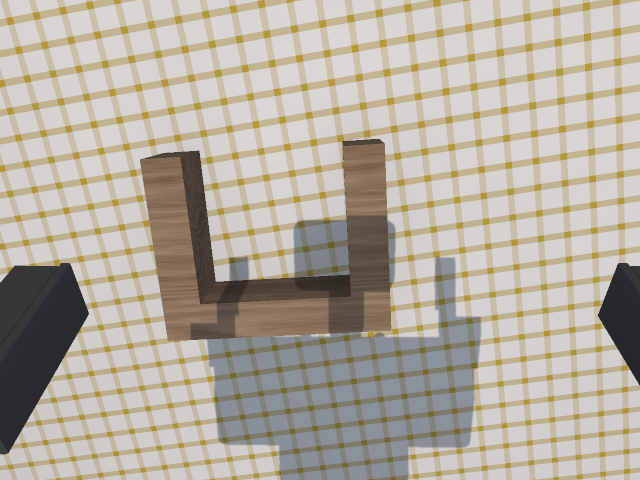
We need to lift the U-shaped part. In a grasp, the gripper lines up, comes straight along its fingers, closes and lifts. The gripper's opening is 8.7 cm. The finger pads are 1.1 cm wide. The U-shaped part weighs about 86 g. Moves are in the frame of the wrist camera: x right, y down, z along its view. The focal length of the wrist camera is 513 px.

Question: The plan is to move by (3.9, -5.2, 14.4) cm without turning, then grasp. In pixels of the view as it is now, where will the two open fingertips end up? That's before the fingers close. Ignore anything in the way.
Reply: (317, 142) and (513, 141)

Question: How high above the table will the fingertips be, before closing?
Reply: 2.3 cm

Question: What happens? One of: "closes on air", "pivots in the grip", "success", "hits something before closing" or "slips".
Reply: success
